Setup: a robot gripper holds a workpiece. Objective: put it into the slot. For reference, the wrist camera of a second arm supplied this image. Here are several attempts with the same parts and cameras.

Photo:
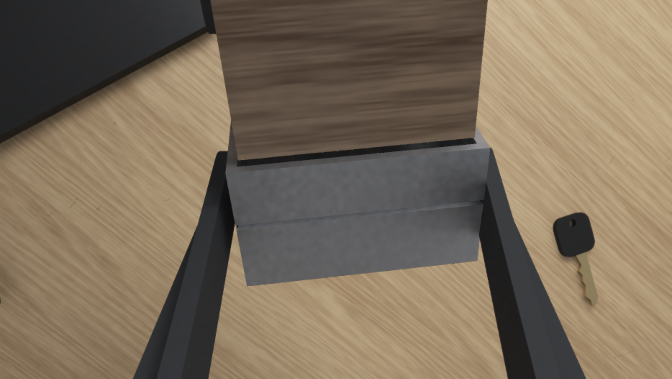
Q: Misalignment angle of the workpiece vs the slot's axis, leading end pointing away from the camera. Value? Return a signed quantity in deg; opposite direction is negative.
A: 0
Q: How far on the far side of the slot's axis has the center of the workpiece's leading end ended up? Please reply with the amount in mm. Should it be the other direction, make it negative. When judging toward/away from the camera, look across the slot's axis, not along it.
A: 0.0
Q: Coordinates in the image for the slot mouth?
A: (347, 111)
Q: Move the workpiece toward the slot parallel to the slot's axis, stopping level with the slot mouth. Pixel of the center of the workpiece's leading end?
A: (347, 111)

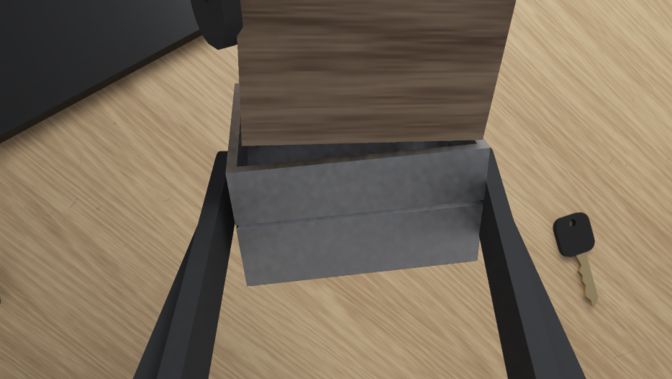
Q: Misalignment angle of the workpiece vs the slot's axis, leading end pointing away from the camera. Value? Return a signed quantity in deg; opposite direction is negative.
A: 2
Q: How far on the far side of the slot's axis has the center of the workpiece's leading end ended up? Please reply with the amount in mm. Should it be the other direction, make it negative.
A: -2.3
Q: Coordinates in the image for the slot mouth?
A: (347, 111)
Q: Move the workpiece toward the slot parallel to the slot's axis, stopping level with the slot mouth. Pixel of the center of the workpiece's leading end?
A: (351, 116)

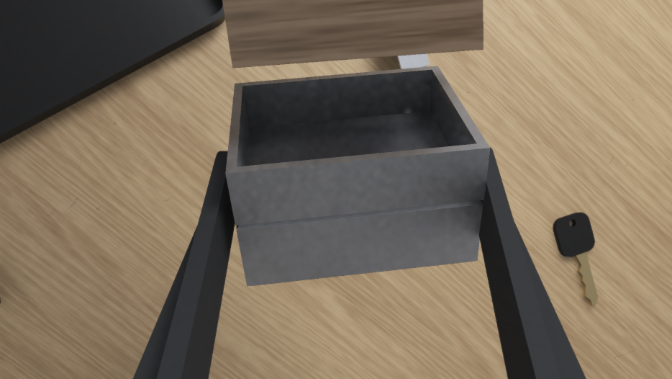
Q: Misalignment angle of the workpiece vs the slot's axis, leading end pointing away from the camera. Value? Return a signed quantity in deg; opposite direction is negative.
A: -16
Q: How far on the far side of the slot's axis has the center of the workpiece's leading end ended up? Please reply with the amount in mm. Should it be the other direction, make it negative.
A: 2.5
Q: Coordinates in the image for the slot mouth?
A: (347, 111)
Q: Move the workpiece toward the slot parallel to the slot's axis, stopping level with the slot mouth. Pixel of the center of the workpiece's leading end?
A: (367, 106)

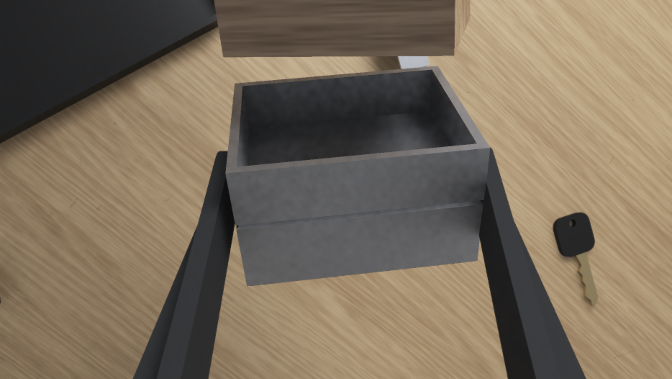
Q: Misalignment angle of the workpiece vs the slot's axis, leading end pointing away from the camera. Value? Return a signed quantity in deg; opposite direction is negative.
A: -8
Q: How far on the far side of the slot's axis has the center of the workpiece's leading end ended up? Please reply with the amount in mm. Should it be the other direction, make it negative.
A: 8.9
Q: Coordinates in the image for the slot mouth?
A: (347, 111)
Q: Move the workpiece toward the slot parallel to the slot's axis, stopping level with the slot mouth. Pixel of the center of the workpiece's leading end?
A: (357, 94)

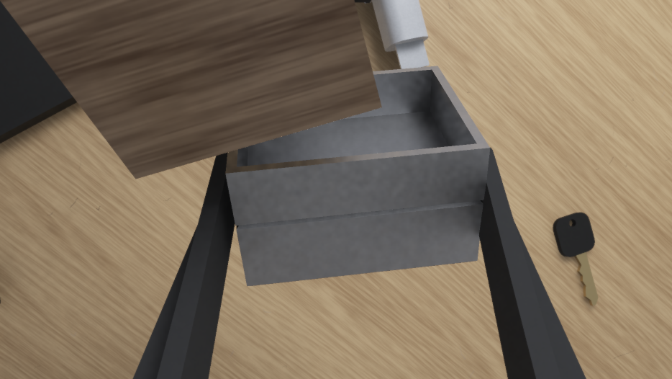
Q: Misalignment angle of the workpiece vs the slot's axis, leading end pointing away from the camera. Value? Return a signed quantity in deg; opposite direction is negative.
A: 13
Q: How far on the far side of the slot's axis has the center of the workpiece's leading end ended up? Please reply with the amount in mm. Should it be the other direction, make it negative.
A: -6.2
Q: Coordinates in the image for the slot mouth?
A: (347, 111)
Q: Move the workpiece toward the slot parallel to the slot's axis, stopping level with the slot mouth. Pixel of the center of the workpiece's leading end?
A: (260, 132)

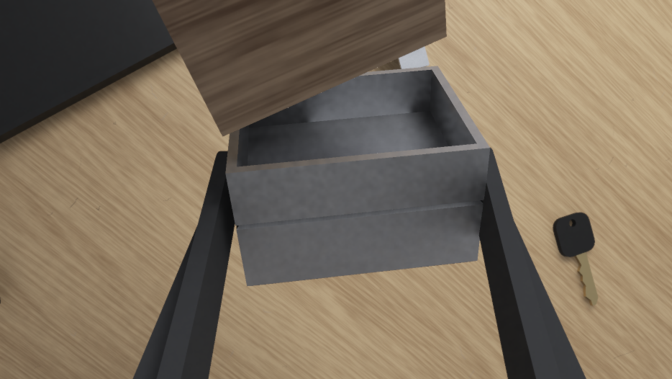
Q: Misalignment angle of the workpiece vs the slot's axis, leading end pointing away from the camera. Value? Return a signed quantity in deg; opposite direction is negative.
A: 19
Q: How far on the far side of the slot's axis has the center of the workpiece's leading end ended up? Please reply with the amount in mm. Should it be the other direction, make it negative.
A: 1.4
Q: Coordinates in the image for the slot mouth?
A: (347, 111)
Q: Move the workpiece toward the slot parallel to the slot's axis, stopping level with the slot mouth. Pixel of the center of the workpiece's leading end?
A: (308, 111)

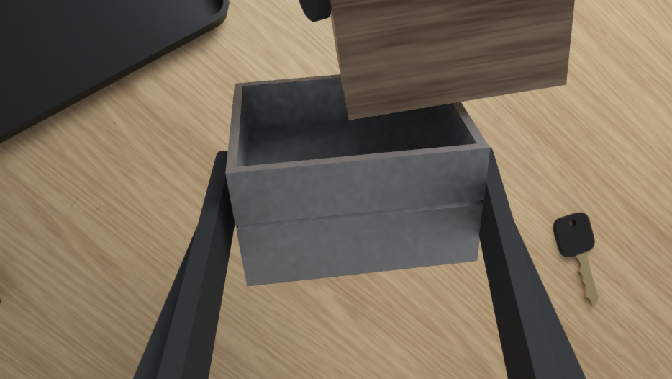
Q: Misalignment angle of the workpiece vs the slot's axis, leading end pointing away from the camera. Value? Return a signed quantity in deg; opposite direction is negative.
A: 3
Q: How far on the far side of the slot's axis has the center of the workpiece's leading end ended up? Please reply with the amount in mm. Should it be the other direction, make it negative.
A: 16.1
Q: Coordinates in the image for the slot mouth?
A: (347, 111)
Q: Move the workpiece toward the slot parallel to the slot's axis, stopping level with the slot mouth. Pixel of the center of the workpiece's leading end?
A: (437, 81)

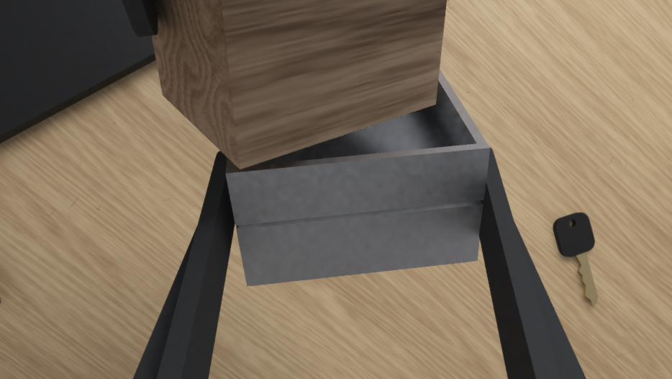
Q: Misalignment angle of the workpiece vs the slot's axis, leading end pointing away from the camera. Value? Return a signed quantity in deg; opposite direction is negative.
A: 0
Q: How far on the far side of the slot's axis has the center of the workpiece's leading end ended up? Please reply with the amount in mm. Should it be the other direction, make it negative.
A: -0.7
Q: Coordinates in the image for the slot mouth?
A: (347, 111)
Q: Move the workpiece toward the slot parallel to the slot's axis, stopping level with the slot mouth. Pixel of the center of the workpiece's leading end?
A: (299, 116)
